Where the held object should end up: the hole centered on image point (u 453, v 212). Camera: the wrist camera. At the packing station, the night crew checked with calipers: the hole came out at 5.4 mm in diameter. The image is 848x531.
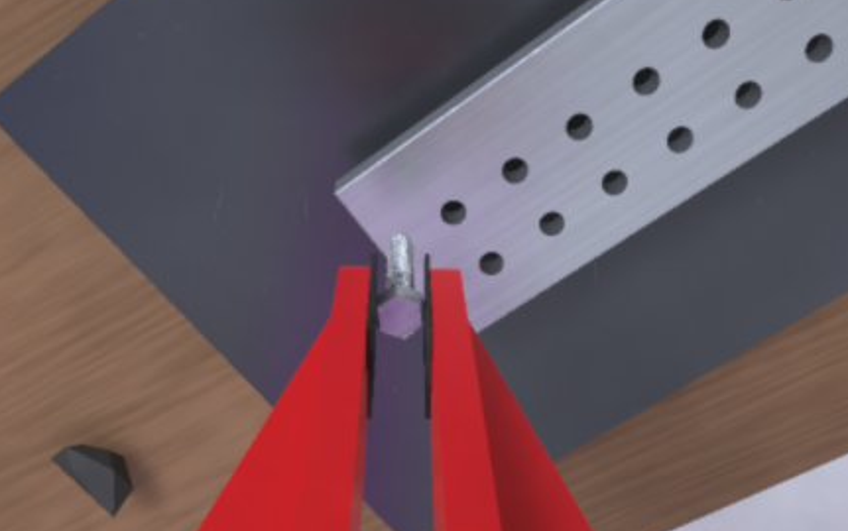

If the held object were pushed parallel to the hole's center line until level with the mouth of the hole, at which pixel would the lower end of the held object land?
(401,212)
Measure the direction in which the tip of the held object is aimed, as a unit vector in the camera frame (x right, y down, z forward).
[-0.06, -0.53, 0.85]
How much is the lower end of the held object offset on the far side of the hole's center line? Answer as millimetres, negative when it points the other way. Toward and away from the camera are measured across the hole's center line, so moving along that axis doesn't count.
-0.6
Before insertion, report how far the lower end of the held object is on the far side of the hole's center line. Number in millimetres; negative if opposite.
-0.6
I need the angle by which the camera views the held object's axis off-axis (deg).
23 degrees
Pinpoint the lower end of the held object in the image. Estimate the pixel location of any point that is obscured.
(400,245)
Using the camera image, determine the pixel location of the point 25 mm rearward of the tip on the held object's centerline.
(400,304)
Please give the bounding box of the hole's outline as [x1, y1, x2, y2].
[440, 200, 466, 225]
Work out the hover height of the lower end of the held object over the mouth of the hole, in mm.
17.2 mm
